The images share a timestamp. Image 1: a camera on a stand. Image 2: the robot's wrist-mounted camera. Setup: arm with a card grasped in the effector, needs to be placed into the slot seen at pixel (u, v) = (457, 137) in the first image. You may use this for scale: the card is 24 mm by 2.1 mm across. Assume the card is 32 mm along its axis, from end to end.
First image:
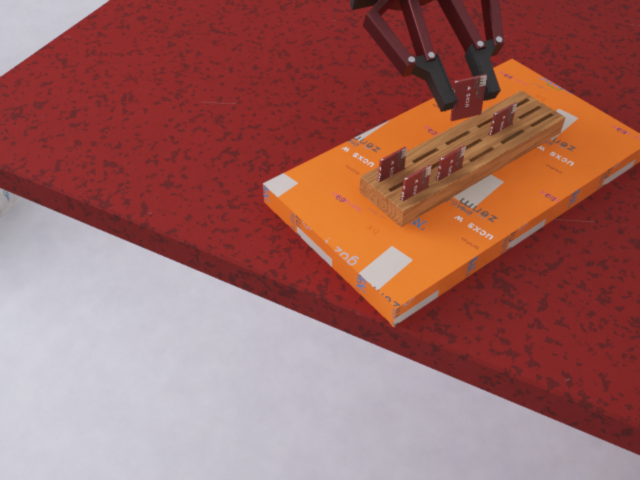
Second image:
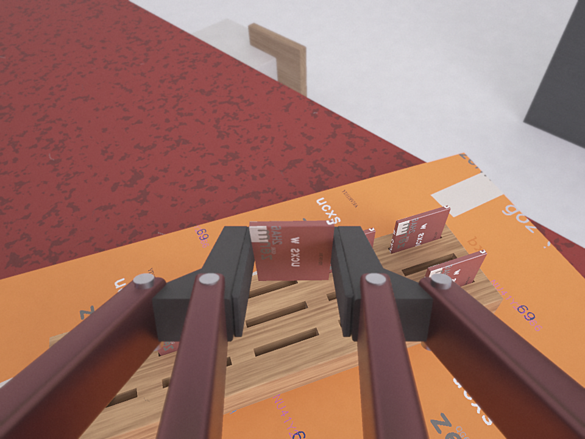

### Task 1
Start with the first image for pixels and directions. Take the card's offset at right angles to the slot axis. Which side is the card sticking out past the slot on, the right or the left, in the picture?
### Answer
right
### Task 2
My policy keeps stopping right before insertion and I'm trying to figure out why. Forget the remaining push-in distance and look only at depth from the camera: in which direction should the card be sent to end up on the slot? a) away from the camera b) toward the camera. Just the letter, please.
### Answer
a
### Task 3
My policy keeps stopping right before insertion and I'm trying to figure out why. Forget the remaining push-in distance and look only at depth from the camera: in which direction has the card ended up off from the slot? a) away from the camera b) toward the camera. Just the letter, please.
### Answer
b
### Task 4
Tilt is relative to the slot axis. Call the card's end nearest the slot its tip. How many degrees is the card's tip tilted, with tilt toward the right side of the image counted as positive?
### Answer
3°
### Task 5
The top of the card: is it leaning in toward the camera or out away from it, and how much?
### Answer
Out away from the camera, 3 degrees
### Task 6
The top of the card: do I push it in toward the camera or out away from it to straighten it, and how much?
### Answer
In toward the camera, 3 degrees
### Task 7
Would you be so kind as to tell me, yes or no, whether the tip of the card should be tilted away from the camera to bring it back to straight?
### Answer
Yes
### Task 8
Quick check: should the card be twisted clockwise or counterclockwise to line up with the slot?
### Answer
counterclockwise
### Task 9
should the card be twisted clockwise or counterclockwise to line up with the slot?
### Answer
counterclockwise
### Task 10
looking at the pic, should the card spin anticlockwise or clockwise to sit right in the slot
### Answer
anticlockwise
